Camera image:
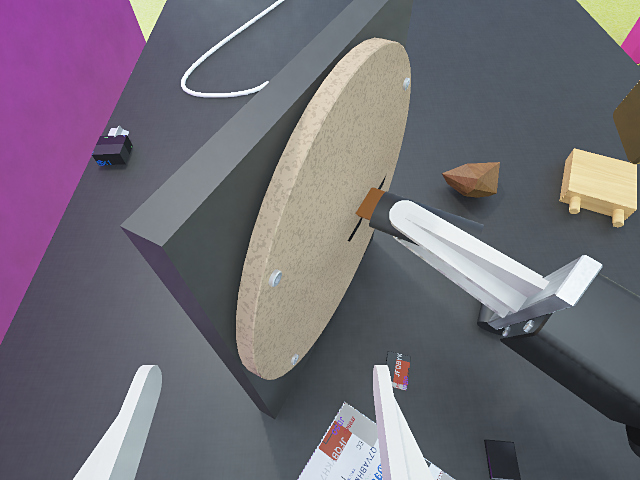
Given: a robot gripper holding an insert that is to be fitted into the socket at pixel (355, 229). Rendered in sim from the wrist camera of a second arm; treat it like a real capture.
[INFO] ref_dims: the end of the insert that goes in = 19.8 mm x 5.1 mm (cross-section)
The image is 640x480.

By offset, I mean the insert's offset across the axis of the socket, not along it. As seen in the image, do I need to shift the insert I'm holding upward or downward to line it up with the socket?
downward
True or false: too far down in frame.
False
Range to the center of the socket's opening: 20.0 cm
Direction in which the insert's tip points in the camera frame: [-0.87, -0.37, 0.32]
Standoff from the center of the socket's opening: 0.7 mm
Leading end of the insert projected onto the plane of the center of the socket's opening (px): (362, 202)
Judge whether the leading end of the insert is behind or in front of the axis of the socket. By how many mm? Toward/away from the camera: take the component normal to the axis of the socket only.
Unclear from this view: somewhere between 14.0 mm in front and 2.0 mm in front. A closer look or another angle would help.
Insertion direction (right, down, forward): [-0.88, -0.37, 0.29]
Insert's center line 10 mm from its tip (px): (381, 210)
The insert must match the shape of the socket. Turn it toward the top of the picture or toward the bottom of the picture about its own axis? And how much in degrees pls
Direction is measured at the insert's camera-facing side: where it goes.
Up, 1 degree
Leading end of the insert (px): (363, 203)
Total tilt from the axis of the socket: 2 degrees
